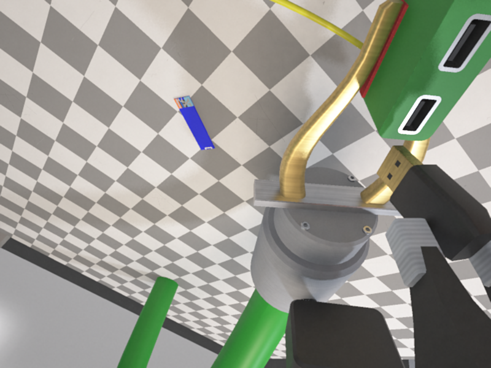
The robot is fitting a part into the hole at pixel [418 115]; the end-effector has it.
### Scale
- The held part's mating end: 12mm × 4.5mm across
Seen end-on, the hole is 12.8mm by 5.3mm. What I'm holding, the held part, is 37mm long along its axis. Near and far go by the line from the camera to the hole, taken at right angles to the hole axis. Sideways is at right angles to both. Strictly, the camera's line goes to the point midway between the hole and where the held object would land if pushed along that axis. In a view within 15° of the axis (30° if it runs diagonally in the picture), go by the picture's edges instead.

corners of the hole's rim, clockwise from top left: (421, 98), (437, 99), (415, 131), (401, 130)
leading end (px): (389, 159)
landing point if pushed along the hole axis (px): (382, 144)
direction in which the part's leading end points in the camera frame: [-0.24, -0.67, 0.71]

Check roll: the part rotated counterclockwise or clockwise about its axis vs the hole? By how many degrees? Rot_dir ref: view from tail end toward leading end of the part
clockwise, 5°

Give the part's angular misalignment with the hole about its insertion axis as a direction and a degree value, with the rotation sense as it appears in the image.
clockwise 5 deg
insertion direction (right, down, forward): [0.01, -0.76, 0.66]
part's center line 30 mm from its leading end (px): (453, 226)

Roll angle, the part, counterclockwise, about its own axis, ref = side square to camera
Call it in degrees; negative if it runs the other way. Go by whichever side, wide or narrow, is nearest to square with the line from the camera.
+33

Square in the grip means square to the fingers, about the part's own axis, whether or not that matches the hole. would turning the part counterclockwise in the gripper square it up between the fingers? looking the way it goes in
yes

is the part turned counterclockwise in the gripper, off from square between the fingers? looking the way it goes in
no

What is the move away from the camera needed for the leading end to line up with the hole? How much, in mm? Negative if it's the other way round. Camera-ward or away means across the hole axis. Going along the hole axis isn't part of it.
-5
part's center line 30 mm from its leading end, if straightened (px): (422, 235)
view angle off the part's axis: 55°

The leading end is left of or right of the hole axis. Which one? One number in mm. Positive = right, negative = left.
-14

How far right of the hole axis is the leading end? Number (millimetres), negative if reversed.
-14

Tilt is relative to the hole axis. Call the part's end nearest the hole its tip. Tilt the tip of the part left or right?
Right
